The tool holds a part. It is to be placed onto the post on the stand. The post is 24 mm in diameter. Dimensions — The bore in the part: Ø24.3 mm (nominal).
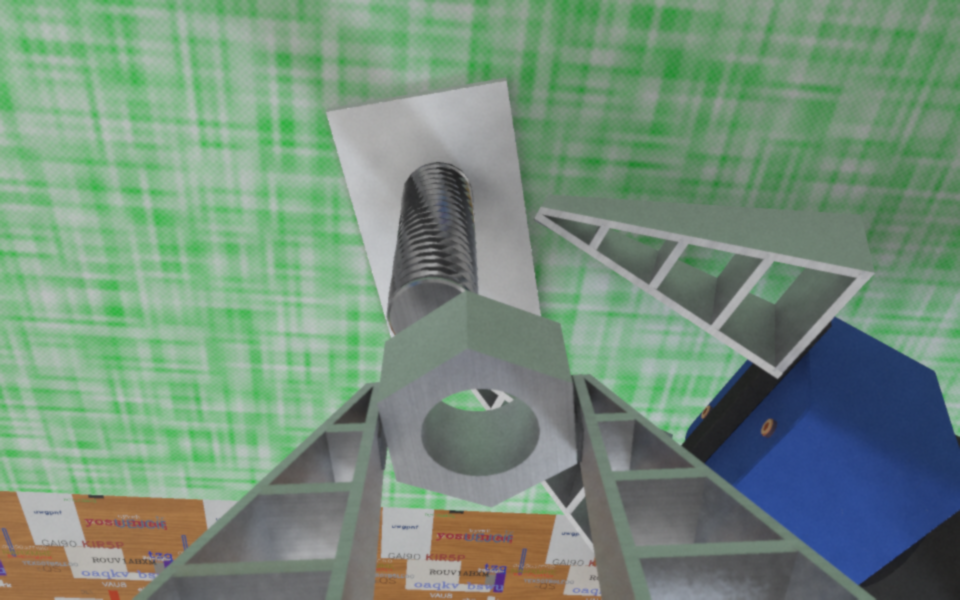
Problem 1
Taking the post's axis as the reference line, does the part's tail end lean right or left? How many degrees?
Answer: 0 degrees
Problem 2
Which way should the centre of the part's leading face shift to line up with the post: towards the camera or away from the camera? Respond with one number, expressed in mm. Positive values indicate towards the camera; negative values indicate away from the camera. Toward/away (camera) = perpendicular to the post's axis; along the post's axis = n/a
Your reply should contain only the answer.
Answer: -2
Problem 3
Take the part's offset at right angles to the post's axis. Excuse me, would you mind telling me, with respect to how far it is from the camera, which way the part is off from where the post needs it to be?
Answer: Too near the camera
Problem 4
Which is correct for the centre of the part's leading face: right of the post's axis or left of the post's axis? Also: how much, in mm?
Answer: 11 mm right
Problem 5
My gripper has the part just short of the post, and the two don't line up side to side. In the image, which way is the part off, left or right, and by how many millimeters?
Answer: Right, 11 mm
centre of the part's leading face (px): (477, 371)
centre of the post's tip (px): (433, 318)
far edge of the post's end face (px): (433, 352)
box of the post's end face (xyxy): [390, 282, 475, 352]
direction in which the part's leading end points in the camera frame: [-0.03, -0.55, 0.83]
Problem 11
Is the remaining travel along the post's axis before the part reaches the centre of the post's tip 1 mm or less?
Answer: no
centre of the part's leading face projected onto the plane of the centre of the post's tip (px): (475, 312)
